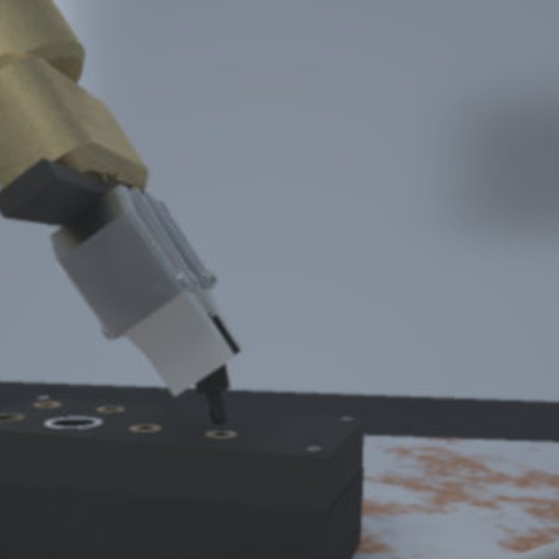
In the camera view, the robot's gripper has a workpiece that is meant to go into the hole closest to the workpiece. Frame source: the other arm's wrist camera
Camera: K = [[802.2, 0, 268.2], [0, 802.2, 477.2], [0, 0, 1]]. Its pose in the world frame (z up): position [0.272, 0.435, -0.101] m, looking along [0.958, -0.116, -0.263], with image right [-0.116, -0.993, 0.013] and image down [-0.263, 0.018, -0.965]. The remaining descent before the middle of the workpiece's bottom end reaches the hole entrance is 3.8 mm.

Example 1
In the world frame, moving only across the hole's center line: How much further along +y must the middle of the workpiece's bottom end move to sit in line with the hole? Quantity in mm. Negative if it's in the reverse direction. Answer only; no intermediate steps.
-0.5

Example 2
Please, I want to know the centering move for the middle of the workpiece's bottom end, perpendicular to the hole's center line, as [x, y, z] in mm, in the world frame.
[0.5, -0.5, 0.0]

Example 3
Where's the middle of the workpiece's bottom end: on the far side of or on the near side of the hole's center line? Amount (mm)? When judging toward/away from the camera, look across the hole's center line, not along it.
Hard to tell from this view: somewhere between 10.0 mm to the near side and 1.0 mm to the far side. A closer look or another angle would help.

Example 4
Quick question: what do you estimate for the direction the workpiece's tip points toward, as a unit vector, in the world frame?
[-0.05, -0.19, -0.98]

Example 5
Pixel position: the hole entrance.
[221, 434]

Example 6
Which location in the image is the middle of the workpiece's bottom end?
[220, 423]

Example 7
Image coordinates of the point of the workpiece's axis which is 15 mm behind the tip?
[211, 378]

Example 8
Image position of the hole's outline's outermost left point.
[212, 434]

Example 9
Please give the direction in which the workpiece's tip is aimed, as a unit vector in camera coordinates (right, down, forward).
[0.18, 0.96, 0.24]

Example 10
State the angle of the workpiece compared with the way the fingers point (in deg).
23.0 degrees

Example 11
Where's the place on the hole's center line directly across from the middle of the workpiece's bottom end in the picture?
[221, 422]

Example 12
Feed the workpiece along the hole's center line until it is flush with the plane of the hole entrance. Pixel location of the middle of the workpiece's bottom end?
[220, 434]
